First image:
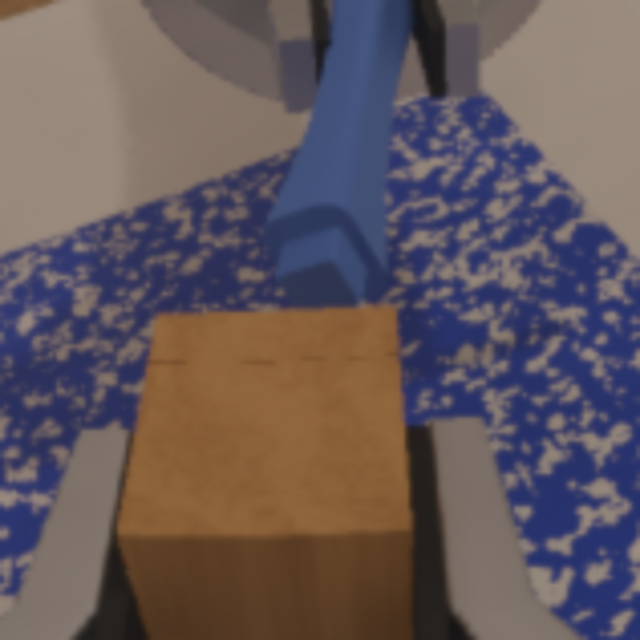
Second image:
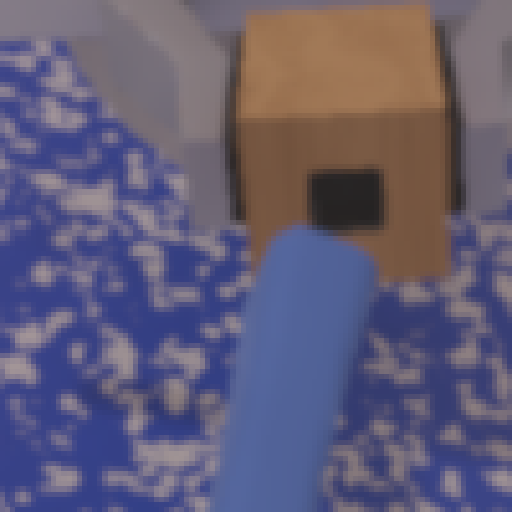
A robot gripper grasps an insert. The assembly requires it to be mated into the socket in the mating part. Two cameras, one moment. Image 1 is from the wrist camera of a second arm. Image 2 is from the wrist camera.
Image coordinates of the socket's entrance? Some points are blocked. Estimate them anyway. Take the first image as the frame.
(285, 394)
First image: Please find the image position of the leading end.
(317, 292)
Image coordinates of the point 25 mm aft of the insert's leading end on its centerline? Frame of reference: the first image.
(346, 150)
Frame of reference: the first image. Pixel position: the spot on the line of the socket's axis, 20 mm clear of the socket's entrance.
(291, 256)
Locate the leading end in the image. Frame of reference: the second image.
(316, 261)
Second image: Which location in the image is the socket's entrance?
(346, 202)
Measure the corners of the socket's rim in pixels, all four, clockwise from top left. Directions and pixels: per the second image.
(309, 174), (380, 170), (383, 229), (313, 233)
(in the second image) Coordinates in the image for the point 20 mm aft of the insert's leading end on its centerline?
(285, 403)
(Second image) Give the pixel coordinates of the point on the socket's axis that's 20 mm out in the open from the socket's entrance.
(350, 324)
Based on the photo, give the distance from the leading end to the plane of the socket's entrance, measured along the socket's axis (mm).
12
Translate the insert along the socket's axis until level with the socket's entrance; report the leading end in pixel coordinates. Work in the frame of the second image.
(316, 190)
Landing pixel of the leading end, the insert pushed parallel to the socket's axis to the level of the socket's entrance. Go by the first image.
(316, 380)
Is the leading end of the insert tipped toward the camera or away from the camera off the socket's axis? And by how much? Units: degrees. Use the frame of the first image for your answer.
1° away
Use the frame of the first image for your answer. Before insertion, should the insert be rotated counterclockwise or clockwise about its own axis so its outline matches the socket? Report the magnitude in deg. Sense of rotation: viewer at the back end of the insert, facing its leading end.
23° counterclockwise
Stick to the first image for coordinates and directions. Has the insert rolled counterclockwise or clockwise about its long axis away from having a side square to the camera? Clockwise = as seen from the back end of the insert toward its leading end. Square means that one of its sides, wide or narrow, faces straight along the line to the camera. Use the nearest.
clockwise
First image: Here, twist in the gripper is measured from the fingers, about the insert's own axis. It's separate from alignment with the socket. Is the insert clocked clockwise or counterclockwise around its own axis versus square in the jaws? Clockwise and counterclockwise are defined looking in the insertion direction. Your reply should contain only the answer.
clockwise
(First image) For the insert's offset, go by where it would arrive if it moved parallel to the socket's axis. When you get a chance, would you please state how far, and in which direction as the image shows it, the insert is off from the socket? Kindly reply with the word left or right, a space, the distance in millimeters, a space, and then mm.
right 3 mm
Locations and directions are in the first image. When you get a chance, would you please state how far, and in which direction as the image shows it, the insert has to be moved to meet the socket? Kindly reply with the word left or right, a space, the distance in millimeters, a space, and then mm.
left 3 mm
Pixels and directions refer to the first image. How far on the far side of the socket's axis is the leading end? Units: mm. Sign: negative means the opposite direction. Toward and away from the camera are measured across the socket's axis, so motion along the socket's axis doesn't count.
-2
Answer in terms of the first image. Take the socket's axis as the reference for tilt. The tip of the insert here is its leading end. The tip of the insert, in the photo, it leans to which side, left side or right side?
left
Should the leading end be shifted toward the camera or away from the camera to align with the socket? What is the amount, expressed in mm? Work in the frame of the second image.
1 mm away
